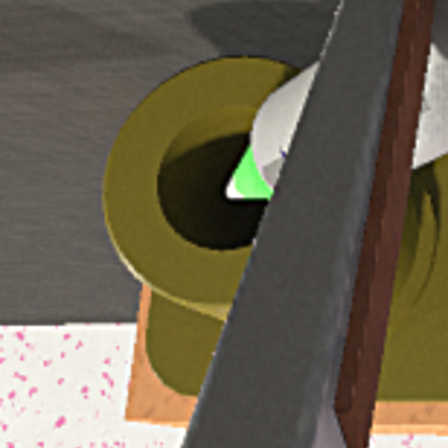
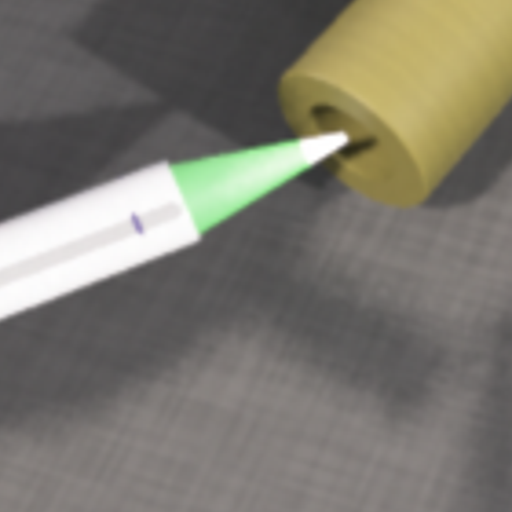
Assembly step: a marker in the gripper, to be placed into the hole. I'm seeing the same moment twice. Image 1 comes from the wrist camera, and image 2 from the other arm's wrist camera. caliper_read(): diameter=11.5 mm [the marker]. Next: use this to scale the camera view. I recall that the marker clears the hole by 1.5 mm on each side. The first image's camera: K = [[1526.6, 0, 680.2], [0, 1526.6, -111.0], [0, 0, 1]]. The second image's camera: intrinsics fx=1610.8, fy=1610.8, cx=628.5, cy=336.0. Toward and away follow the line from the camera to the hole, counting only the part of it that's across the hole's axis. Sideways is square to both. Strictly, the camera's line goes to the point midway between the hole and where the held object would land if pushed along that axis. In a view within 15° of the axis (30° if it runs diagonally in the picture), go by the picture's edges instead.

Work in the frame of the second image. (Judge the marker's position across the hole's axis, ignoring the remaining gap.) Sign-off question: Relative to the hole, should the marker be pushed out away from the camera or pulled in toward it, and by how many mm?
Out away from the camera, 1.1 mm

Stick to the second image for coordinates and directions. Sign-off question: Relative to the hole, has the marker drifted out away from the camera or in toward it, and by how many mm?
In toward the camera, 1.1 mm

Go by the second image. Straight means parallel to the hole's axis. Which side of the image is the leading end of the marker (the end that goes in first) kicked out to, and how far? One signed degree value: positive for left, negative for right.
-26°

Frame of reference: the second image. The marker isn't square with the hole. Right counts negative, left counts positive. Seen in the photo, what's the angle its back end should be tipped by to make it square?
-26°

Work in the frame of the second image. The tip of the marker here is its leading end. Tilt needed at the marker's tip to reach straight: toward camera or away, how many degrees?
Away, 19°

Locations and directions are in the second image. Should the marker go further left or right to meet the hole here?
right
